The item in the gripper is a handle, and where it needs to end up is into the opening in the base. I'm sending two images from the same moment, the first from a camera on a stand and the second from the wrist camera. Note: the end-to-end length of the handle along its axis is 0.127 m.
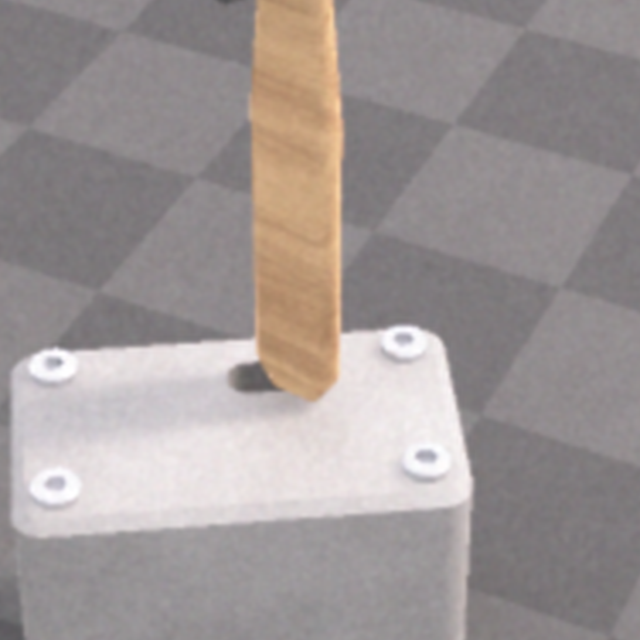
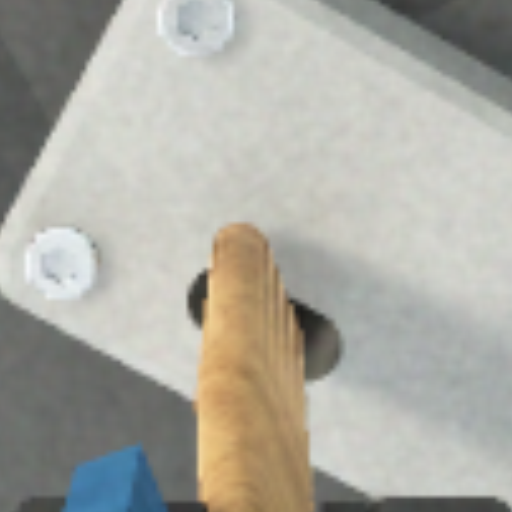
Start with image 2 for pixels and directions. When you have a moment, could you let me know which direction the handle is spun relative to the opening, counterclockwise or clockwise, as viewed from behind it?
Clockwise
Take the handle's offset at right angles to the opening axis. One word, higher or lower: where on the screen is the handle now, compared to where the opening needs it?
higher
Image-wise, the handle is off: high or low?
High
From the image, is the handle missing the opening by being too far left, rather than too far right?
Yes
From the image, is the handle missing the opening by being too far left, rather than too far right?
Yes
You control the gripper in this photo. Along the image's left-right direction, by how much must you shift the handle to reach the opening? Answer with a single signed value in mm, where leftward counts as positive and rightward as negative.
-0.6 mm
